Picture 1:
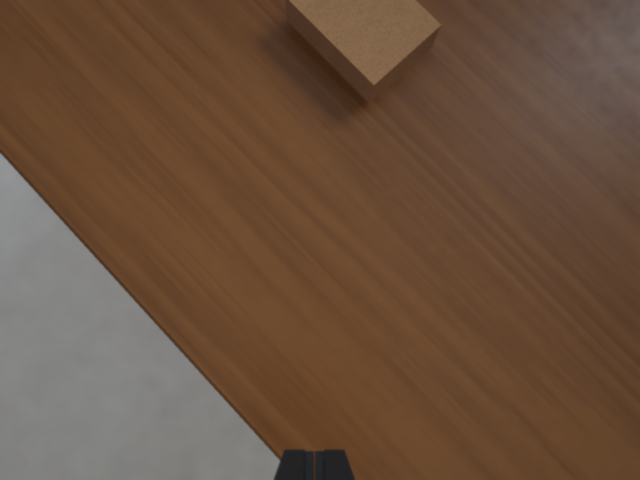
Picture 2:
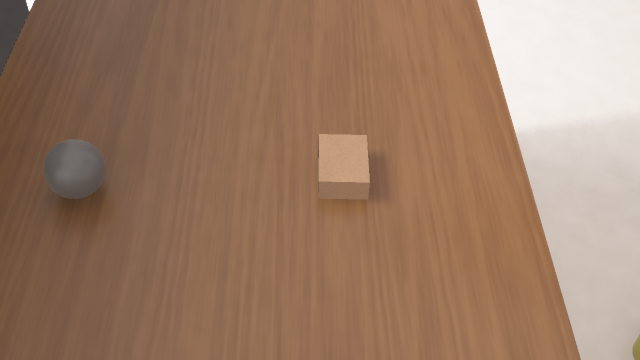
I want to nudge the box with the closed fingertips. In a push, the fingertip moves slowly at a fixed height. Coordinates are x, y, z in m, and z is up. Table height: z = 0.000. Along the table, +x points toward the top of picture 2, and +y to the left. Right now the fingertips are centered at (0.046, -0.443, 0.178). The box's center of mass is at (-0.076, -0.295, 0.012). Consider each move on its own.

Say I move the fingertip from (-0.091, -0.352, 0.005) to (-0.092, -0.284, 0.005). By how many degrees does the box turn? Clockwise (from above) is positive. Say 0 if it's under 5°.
40

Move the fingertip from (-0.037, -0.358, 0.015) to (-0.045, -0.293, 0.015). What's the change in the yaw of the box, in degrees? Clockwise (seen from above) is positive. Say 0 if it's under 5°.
-27

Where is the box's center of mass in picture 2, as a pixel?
(342, 166)

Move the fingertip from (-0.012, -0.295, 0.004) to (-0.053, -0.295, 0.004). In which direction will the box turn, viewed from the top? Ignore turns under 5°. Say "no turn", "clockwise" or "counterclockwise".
no turn

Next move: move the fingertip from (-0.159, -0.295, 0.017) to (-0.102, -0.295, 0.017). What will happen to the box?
It slides along with almost no turn.
